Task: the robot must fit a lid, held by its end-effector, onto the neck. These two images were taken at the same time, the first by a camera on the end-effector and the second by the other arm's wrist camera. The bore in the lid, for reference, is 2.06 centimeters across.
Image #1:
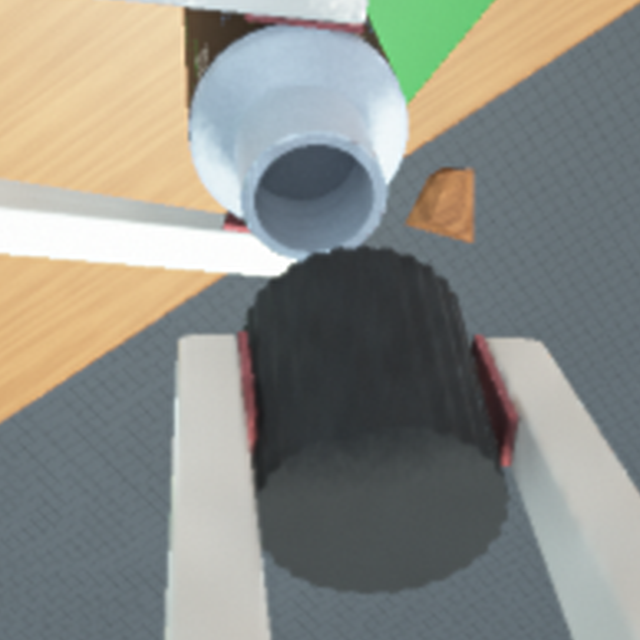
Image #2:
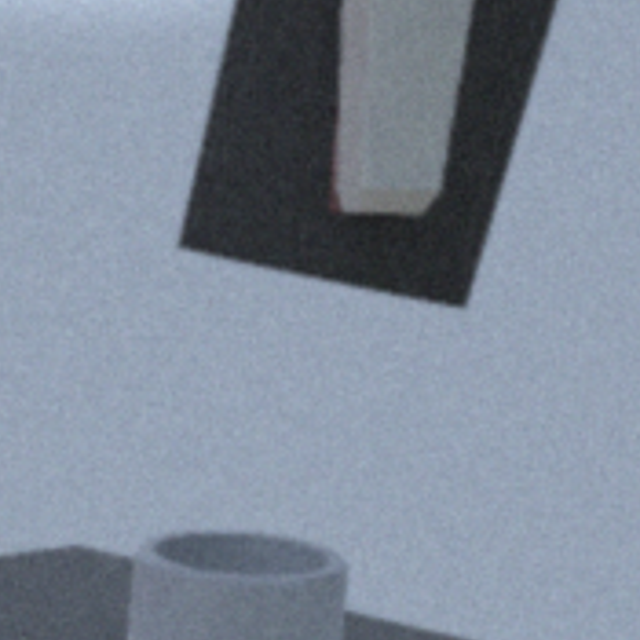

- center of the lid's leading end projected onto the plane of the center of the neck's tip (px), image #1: (328, 235)
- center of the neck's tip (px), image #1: (314, 199)
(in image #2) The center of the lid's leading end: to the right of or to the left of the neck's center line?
right
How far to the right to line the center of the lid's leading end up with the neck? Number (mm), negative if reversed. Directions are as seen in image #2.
-4.8
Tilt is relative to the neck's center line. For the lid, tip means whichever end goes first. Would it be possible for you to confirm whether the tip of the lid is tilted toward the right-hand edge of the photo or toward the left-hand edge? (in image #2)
It is tilted toward the left-hand edge.
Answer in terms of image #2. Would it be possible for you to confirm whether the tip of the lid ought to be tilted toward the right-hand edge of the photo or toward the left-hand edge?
It ought to be tilted toward the right-hand edge.
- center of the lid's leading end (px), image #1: (352, 331)
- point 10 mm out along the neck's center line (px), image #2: (250, 448)
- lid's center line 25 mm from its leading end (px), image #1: (375, 486)
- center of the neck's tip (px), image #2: (240, 553)
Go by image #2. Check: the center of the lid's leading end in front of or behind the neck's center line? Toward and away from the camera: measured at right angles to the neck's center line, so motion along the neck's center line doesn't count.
behind
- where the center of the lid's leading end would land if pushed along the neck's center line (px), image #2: (292, 548)
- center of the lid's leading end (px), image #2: (319, 277)
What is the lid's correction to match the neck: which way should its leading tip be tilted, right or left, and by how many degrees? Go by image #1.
Left, 3 degrees
